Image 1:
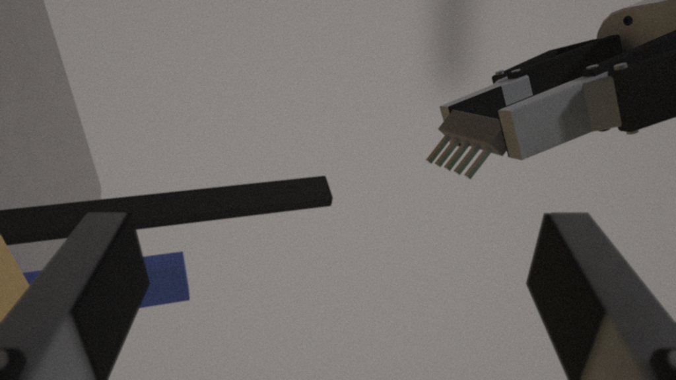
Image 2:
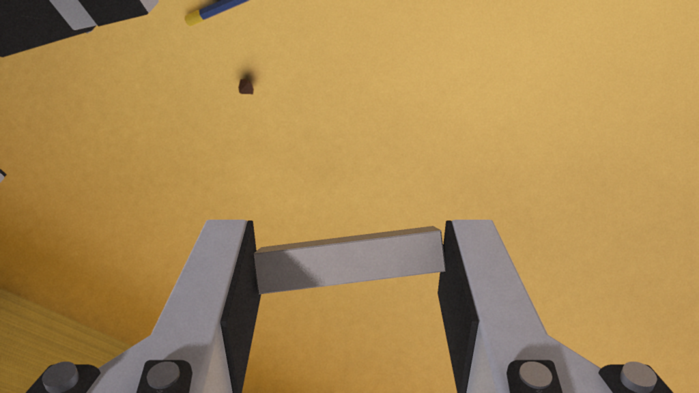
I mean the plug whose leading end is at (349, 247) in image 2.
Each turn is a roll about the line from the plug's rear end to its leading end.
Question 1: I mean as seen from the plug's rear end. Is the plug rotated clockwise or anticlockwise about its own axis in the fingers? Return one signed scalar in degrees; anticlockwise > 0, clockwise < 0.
7
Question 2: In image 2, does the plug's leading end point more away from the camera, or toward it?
away
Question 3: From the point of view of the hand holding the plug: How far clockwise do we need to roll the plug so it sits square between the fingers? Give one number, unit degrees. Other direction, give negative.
7
